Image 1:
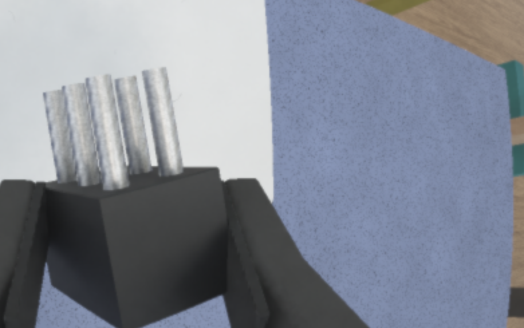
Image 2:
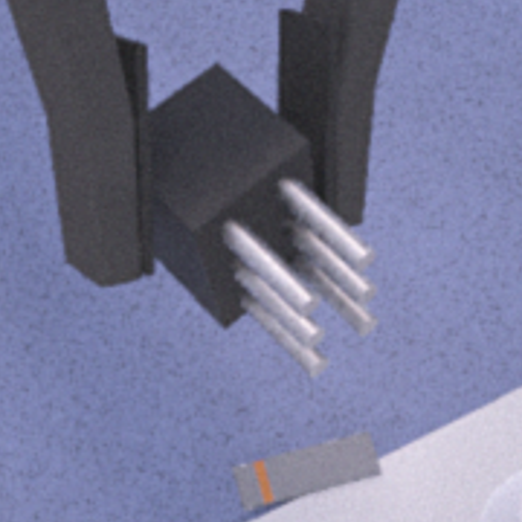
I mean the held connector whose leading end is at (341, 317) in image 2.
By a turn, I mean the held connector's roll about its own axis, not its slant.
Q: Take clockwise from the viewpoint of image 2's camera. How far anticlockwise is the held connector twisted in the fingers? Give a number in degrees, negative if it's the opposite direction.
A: 27
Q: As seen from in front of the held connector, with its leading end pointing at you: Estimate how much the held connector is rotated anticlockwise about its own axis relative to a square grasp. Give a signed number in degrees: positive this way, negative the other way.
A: 27
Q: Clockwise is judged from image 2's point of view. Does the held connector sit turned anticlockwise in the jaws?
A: yes
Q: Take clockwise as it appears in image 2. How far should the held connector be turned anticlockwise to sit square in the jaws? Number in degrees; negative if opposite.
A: -27
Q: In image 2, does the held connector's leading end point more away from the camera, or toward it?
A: toward
